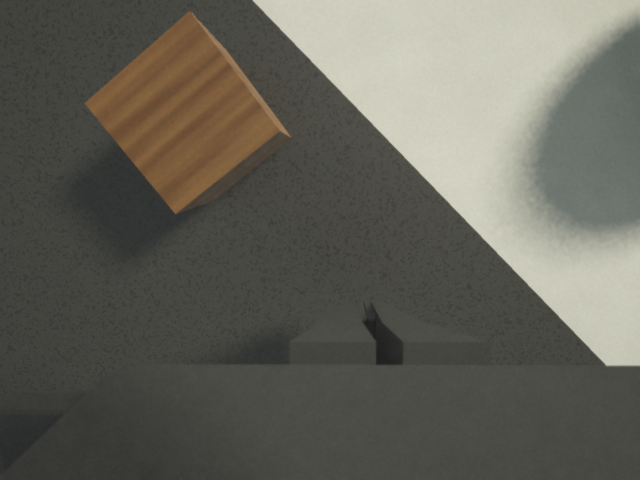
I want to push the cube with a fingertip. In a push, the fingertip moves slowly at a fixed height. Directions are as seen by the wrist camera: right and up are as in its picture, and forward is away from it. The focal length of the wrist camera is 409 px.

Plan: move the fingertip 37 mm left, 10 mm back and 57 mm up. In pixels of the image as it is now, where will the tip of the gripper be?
(232, 130)

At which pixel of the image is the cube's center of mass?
(203, 123)

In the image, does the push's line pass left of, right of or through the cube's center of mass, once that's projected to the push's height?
Right of it

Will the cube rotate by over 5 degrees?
Yes.
